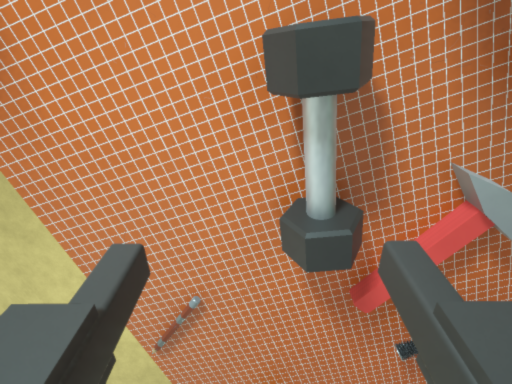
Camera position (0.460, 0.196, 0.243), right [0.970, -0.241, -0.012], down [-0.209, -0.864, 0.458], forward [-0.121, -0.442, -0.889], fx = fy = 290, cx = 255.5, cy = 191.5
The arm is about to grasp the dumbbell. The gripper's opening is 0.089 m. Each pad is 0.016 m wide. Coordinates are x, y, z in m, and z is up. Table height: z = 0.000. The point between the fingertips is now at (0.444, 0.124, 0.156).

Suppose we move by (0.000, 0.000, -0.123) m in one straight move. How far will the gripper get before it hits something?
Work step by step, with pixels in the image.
Path of the gripper's tip: (262, 259) to (261, 151)
Height above the table: 0.156 m to 0.033 m
After 0.114 m, a finger hits the dumbbell at (322, 154).
Answer: About 0.114 m

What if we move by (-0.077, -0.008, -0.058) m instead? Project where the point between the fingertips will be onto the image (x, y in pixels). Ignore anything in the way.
(141, 228)

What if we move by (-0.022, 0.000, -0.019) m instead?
(214, 240)

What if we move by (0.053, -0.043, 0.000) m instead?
(407, 314)

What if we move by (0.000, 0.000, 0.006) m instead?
(263, 270)
